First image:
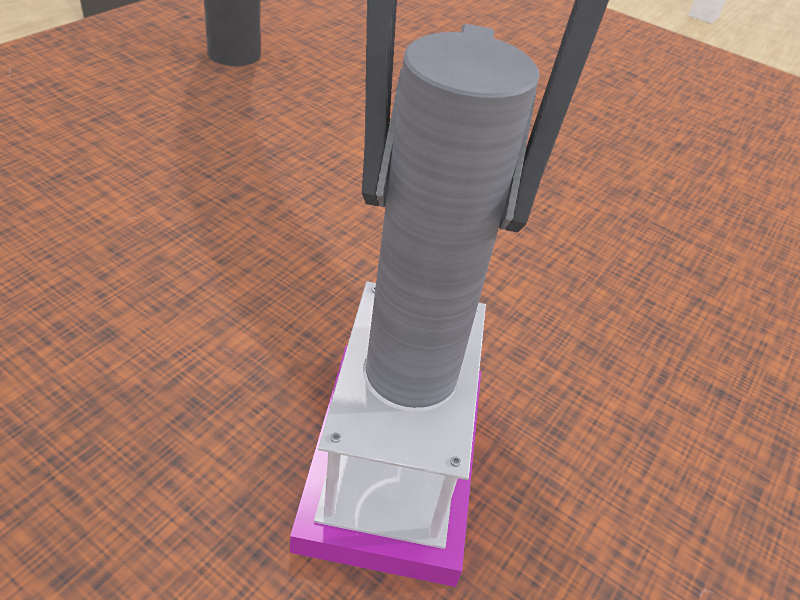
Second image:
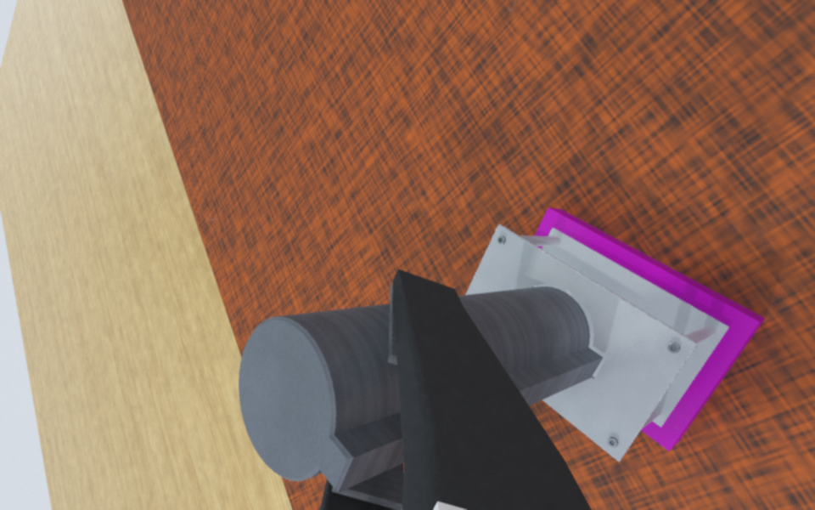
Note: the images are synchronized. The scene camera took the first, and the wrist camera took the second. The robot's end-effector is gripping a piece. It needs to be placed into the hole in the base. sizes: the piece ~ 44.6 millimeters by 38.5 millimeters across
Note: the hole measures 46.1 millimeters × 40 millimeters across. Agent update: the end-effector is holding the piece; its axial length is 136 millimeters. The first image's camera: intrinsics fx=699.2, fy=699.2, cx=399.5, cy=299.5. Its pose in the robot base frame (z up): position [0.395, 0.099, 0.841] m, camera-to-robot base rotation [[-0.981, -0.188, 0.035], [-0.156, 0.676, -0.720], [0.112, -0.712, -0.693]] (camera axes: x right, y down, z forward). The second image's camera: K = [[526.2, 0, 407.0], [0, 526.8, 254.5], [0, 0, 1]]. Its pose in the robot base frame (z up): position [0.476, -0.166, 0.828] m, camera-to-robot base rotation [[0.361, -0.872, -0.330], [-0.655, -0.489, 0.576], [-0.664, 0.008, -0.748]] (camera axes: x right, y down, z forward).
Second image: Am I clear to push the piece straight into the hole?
Yes. It's lined up and straight, so slide it straight in.
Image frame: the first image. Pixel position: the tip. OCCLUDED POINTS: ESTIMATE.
(411, 371)
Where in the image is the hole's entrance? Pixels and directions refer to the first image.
(411, 372)
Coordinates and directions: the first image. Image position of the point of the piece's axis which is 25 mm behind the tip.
(419, 330)
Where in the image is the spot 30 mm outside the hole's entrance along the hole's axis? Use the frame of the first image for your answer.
(420, 322)
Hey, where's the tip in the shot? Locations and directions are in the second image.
(546, 331)
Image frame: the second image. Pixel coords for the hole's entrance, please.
(548, 330)
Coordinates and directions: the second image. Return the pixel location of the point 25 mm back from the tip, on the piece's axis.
(517, 338)
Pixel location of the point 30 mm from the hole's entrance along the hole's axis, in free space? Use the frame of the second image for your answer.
(512, 339)
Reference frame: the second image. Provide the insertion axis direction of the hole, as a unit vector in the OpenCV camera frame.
[0.66, -0.01, 0.75]
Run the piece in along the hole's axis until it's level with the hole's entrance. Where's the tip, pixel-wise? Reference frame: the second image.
(547, 330)
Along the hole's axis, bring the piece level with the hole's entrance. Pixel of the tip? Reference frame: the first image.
(411, 372)
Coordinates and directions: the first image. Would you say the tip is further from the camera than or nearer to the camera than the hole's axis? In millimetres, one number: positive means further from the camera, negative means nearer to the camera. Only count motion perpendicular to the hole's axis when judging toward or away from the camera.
0.0
